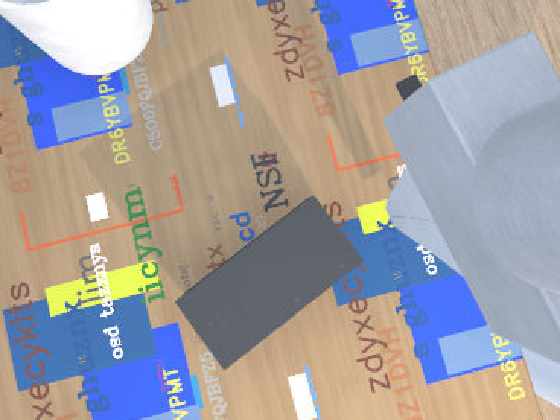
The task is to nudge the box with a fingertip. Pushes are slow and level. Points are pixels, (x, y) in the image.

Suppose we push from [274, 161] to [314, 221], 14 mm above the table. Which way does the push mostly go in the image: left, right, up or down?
down

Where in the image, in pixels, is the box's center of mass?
[268, 277]

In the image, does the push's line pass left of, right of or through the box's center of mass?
Right of it

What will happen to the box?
It slides, and turns clockwise by about 25° (seen from above).
